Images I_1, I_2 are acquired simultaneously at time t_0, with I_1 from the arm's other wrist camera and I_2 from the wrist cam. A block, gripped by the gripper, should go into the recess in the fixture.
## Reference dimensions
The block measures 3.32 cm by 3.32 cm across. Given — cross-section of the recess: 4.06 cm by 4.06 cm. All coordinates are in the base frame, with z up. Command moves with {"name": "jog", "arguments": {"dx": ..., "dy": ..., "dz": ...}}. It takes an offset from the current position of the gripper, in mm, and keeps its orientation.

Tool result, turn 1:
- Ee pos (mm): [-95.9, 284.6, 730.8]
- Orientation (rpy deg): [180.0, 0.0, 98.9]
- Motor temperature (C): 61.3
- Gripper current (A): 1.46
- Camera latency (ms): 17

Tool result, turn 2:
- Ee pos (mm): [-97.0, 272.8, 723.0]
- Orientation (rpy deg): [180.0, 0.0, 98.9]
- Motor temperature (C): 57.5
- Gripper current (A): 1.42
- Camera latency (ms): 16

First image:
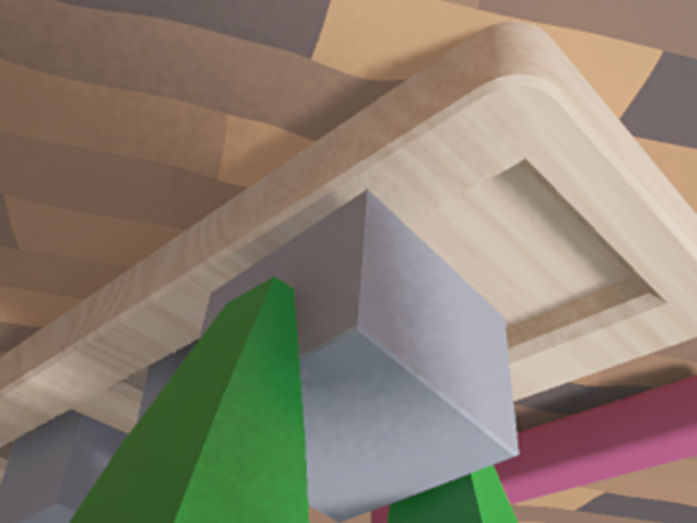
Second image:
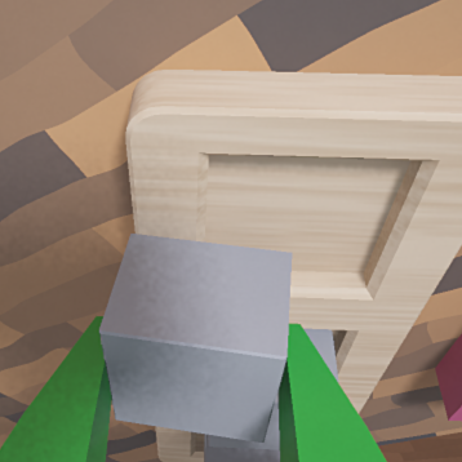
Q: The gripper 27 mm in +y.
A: {"name": "jog", "arguments": {"dx": 0.0, "dy": 27.0, "dz": 0.0}}
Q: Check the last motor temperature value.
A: 57.5 C
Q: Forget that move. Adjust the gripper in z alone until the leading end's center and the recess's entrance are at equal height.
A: {"name": "jog", "arguments": {"dx": 0.0, "dy": 0.0, "dz": -7.8}}
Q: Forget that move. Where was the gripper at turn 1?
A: [-95.9, 284.6, 730.8]
